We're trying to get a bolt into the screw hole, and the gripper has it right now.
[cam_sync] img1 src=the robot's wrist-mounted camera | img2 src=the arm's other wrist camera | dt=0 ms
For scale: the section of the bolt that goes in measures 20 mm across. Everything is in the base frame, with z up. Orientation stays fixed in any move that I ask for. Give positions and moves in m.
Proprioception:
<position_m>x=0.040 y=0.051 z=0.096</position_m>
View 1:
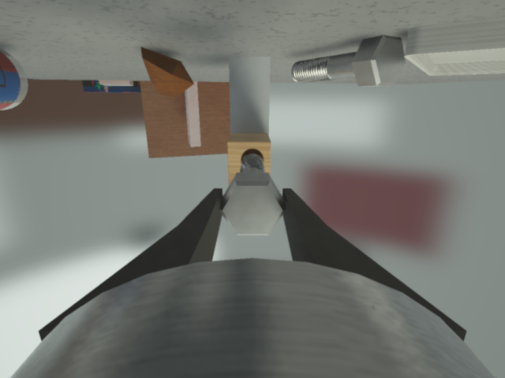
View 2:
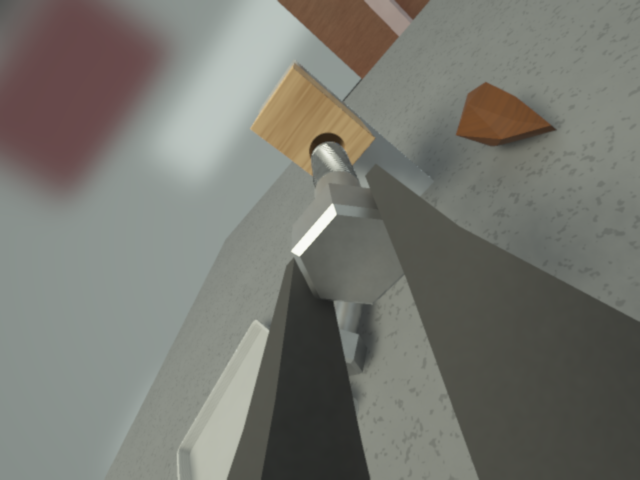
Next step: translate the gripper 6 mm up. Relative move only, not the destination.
x=0.000 y=0.000 z=0.006
